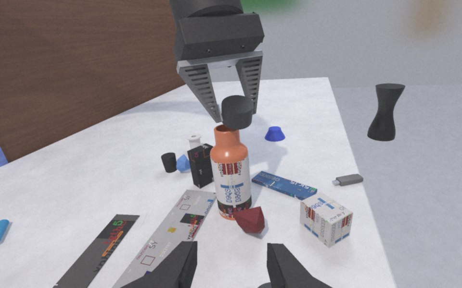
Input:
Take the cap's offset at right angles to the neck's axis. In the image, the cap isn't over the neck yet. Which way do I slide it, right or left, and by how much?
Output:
Left, 11.4 mm
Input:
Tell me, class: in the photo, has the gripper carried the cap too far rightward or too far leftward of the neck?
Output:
It has carried it too far rightward.
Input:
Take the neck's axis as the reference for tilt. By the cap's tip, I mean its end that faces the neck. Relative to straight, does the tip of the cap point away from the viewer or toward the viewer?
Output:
away
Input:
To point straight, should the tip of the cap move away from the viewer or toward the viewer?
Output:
toward
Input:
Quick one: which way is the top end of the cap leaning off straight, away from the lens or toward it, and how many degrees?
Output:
Toward the lens, 20°
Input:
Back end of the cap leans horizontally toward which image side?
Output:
Right
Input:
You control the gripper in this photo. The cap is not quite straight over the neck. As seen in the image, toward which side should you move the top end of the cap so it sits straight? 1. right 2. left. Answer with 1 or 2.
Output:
2
